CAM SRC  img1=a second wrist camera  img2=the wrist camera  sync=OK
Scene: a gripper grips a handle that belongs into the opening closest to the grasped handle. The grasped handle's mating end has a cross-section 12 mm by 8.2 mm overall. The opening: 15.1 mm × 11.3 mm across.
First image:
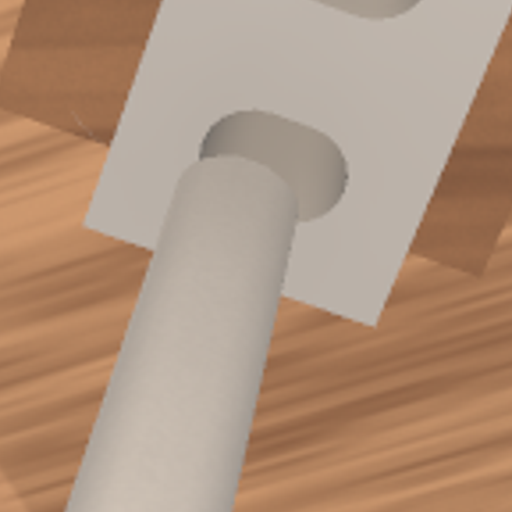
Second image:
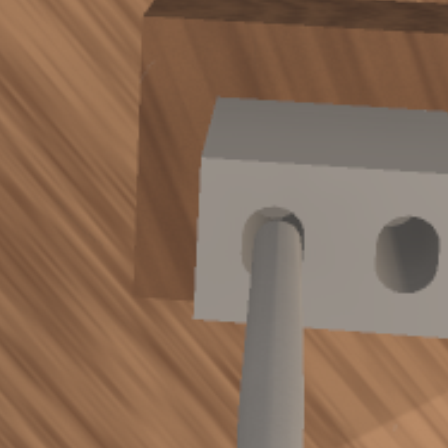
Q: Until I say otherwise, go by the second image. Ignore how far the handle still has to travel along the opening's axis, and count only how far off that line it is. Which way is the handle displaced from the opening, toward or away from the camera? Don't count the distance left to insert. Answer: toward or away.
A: toward
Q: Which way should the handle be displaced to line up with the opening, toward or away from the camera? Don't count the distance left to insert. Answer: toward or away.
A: away
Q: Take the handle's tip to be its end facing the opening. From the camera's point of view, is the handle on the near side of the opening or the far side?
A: The near side.
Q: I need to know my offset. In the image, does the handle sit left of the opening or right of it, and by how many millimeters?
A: Right of it, 0.8 mm
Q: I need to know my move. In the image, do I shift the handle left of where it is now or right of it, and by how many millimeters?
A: Left of it, 0.8 mm
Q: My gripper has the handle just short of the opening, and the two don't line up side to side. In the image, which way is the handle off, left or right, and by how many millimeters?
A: Right, 0.8 mm
